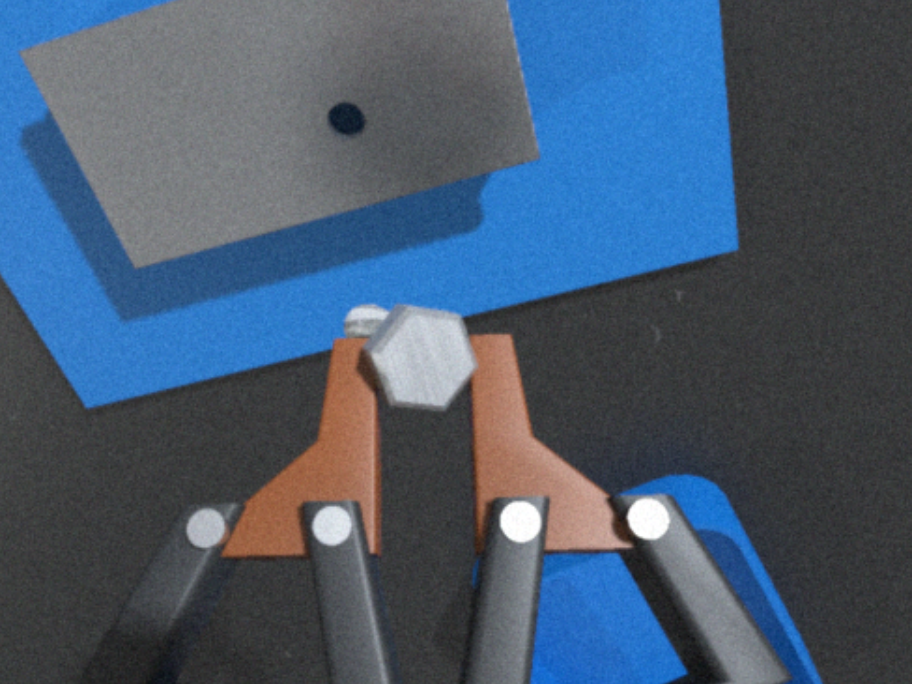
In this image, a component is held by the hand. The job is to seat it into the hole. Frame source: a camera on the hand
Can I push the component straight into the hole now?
No. Tilt the component's back end 11° left and 27° away from the camera, pivoting on its tip. Shift the component 11.0 mm left and 10.6 mm toward the camera. Then guide it straight in.
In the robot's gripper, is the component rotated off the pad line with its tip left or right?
Left
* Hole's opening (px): (345, 121)
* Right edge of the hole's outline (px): (364, 125)
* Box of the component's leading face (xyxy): [343, 304, 388, 349]
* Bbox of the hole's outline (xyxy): [326, 102, 365, 140]
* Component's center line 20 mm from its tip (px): (394, 343)
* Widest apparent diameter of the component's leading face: 45 px
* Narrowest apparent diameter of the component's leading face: 44 px
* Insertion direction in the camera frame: [0.01, -0.55, 0.83]
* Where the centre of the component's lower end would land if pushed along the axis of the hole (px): (383, 173)
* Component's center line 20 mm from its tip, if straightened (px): (358, 397)
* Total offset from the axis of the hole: 15.3 mm
